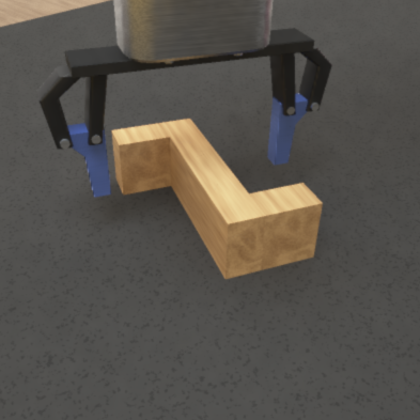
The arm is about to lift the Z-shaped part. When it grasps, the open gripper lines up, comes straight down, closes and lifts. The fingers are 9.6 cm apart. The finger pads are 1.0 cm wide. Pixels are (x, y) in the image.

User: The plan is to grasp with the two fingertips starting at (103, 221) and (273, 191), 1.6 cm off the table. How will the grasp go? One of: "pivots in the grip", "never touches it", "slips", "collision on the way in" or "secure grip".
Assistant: secure grip
